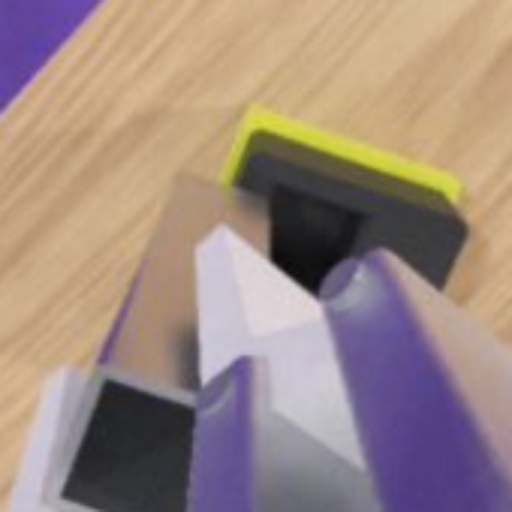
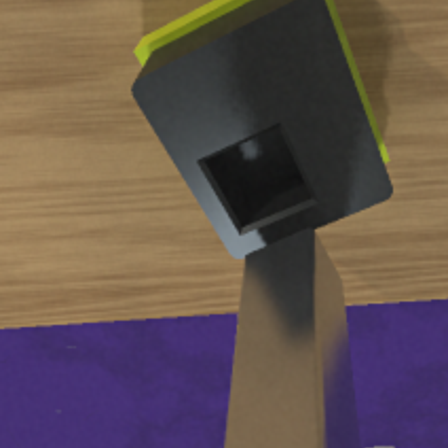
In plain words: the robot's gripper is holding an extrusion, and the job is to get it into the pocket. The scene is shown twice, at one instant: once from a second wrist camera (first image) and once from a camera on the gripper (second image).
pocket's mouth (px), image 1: (303, 245)
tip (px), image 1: (209, 227)
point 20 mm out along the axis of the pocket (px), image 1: (307, 278)
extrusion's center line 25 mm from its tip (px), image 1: (201, 264)
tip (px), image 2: (294, 270)
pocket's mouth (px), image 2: (259, 182)
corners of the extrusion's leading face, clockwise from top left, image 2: (242, 256), (312, 225), (344, 284), (278, 310)
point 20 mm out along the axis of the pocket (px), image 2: (258, 221)
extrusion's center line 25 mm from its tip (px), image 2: (294, 333)
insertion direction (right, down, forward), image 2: [-0.06, -0.64, 0.77]
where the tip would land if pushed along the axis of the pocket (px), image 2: (293, 248)
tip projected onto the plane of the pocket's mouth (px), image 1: (212, 212)
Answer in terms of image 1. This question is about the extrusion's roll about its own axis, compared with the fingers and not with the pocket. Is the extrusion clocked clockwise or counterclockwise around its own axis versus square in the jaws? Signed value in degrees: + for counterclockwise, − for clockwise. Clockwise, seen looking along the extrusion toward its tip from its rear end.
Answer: 25
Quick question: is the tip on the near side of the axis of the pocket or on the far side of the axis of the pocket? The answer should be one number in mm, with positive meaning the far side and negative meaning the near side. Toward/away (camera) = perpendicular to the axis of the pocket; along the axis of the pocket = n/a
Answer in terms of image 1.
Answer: -7.7
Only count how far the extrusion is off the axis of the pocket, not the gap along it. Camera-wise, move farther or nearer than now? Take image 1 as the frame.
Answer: Farther
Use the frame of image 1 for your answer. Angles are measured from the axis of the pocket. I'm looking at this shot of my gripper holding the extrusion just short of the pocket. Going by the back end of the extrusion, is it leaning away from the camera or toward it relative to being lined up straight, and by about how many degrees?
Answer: Toward the camera, 2°
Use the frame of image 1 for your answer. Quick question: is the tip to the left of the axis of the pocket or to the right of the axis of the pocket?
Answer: left
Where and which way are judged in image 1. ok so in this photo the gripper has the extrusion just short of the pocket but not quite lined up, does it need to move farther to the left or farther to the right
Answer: farther to the right
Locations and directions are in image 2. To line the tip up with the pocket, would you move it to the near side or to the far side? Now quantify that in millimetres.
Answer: 19.5 mm to the near side
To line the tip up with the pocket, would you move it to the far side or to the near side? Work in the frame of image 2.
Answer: near side
